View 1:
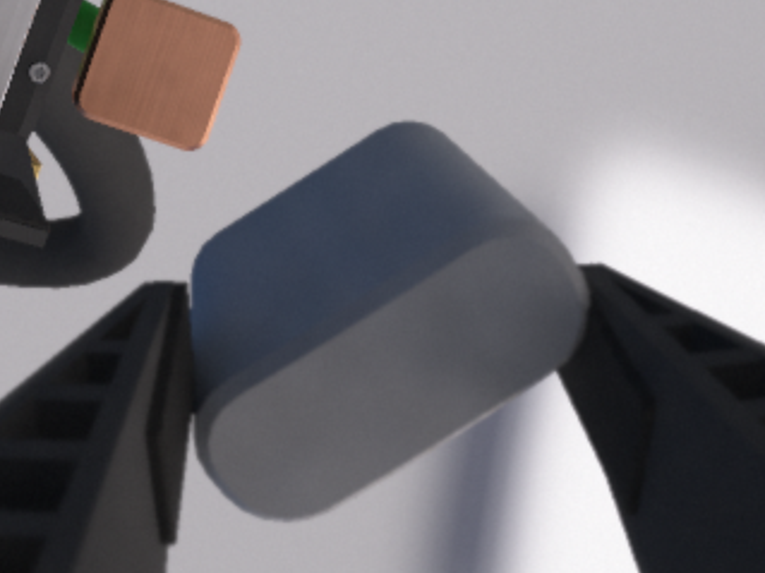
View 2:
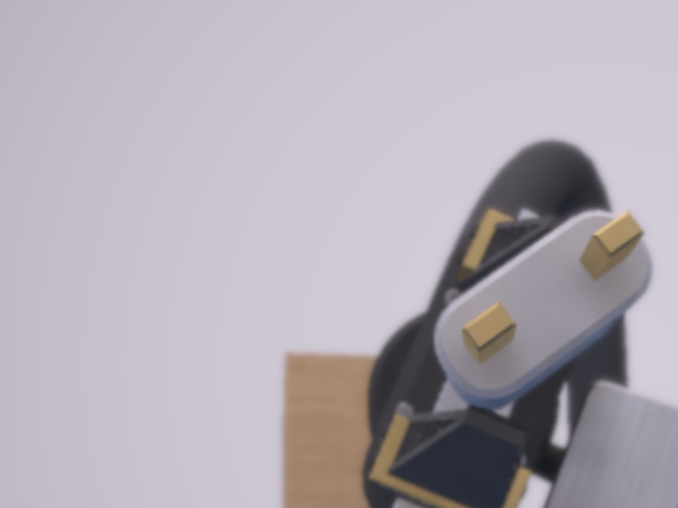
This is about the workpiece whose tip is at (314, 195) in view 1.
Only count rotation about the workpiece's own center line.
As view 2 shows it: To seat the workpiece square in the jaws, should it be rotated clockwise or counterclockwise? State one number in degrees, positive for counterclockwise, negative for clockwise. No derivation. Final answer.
31

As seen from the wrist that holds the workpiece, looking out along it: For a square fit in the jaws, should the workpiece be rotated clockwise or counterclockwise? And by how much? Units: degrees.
Clockwise, 31°

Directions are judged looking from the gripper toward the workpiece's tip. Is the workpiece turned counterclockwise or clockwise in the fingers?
Counterclockwise

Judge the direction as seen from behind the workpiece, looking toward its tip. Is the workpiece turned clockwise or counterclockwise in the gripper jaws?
Counterclockwise

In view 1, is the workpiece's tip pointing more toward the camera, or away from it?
Away
